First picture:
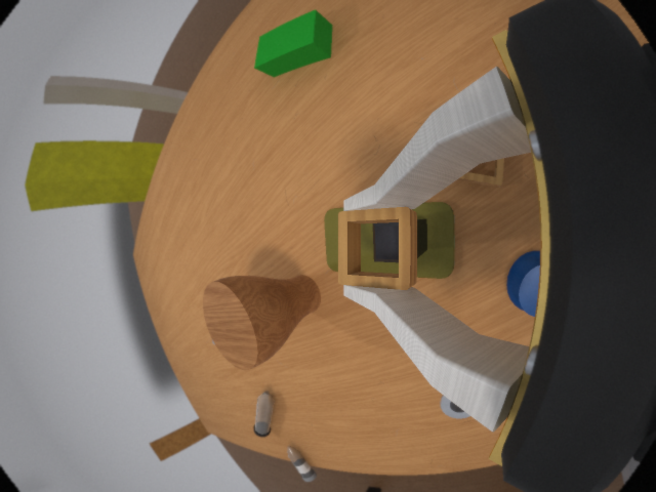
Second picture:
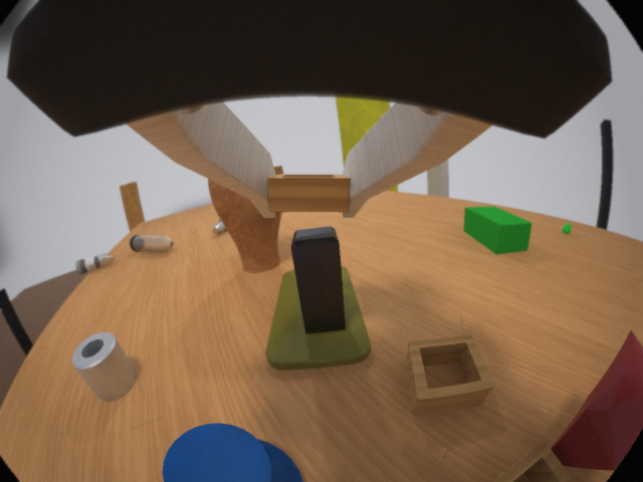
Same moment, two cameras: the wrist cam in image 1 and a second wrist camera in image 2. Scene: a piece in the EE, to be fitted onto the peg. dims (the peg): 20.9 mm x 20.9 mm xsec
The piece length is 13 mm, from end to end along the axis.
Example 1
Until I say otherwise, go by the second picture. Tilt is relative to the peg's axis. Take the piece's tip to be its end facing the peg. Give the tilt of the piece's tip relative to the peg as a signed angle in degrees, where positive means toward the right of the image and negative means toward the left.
-7°
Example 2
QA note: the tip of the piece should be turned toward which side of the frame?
Right
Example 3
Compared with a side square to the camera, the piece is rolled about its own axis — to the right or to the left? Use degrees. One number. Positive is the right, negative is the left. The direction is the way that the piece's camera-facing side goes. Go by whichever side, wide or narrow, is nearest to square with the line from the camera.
0
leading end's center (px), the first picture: [383, 247]
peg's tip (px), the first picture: [390, 242]
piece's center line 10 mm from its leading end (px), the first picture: [375, 248]
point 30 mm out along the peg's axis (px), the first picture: [367, 251]
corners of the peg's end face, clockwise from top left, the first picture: [374, 226], [406, 225], [407, 259], [375, 258]
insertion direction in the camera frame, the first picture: [0.57, -0.13, 0.81]
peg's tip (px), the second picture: [314, 233]
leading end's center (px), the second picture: [308, 205]
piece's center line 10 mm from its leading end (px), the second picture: [308, 182]
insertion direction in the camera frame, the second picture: [0.12, 0.94, 0.32]
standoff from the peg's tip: 13.6 mm
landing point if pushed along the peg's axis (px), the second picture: [312, 233]
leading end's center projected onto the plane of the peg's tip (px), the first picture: [392, 244]
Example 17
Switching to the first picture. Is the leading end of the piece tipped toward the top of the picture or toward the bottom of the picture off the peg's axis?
down
